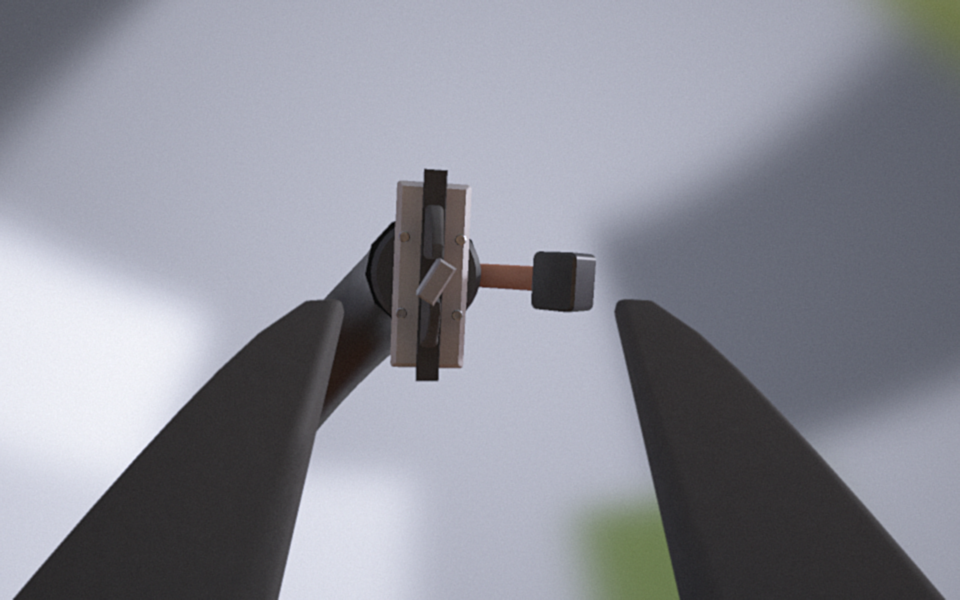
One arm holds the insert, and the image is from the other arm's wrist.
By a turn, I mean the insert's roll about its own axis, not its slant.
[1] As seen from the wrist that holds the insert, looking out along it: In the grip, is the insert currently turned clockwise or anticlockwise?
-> anticlockwise
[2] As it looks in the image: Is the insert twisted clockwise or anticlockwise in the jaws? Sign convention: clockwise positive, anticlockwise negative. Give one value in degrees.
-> 30
